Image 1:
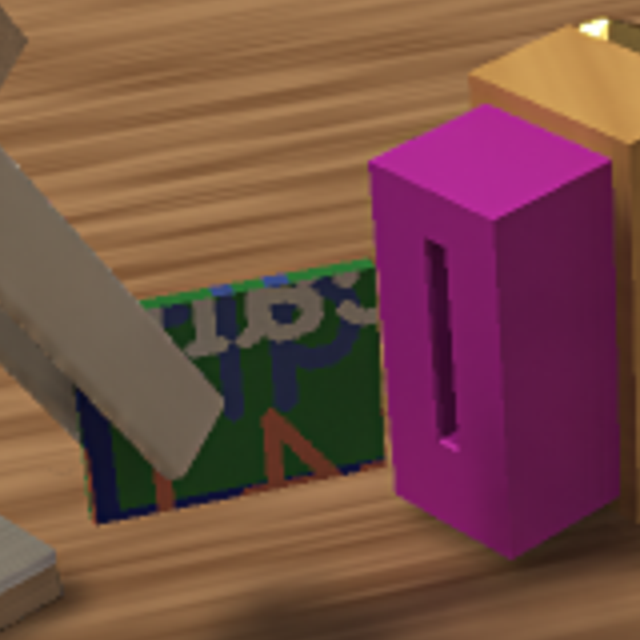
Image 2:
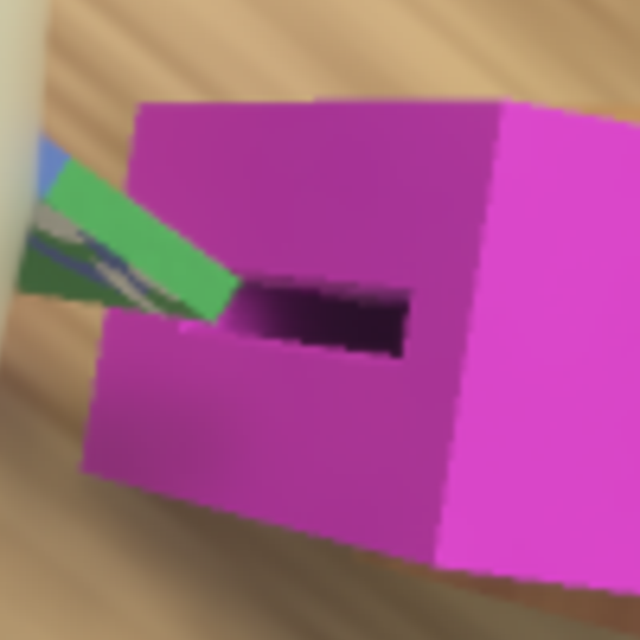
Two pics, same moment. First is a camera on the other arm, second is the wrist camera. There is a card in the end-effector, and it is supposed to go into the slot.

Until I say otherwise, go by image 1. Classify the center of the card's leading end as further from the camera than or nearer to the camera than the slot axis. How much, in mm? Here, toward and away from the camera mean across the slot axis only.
nearer, 1.3 mm

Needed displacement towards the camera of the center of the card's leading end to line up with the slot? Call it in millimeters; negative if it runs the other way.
-1.3

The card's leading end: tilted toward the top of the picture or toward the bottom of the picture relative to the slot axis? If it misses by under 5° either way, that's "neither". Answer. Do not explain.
down

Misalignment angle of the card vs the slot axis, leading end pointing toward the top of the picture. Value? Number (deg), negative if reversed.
-16

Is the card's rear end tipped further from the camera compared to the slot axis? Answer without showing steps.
yes

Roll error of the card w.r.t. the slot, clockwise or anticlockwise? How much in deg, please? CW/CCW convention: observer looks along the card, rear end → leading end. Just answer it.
0°
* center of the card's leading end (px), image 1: [378, 364]
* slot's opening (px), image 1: [441, 347]
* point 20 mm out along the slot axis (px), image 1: [299, 423]
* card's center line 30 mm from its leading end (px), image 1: [98, 418]
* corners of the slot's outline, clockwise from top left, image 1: [426, 241], [443, 249], [456, 448], [440, 440]
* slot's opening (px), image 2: [287, 313]
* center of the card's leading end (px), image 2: [118, 288]
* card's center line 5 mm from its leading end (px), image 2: [30, 224]
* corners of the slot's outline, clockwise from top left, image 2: [191, 275], [406, 298], [397, 357], [183, 326]
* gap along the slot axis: 8.9 mm
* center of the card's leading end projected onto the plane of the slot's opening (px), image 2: [304, 317]
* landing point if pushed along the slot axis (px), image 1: [441, 331]
